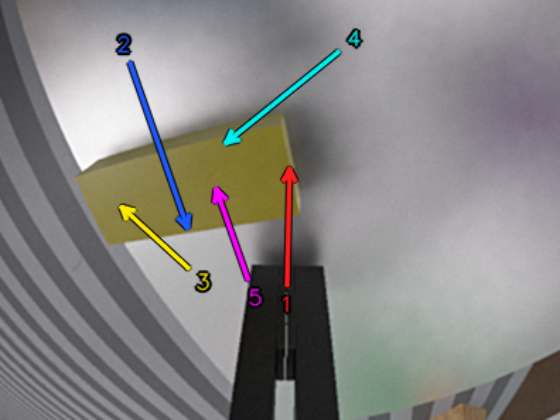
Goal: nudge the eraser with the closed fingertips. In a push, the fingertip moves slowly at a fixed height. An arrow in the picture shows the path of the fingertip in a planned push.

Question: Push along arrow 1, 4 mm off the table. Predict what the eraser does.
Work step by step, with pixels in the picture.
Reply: The push goes from (287, 285) to (289, 169).
In the picture, it goes mostly up.
The center of mass is at (183, 183).
The push's line passes right of the center of mass.
Pushing up, right of the center of mass, turns it counterclockwise.
Answer: It slides, and turns counterclockwise by about 30° (seen from above).
